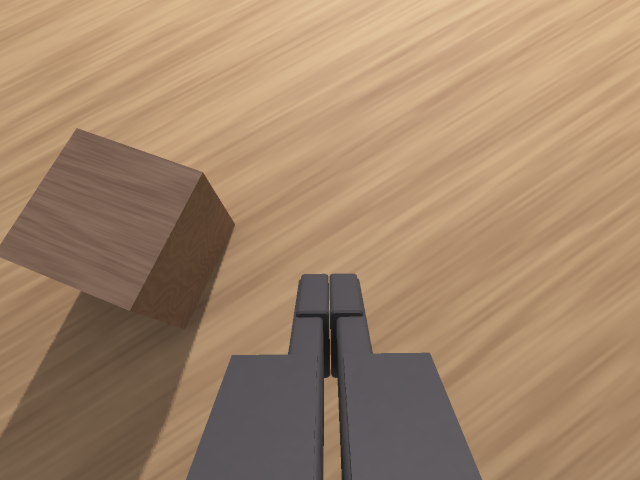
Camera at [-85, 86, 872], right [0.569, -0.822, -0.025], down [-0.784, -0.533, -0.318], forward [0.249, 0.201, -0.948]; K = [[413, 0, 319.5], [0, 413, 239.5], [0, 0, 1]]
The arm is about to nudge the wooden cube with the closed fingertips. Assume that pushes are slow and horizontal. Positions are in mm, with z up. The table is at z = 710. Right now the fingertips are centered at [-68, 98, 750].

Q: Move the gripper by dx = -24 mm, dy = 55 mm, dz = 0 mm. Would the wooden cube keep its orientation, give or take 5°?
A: No.

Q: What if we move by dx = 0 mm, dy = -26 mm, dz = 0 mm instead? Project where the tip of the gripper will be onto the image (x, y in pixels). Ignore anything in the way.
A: [404, 353]

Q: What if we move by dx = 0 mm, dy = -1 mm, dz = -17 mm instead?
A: [331, 312]

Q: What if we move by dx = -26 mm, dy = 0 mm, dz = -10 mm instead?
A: [282, 377]

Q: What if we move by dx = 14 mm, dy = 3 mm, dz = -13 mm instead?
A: [344, 269]
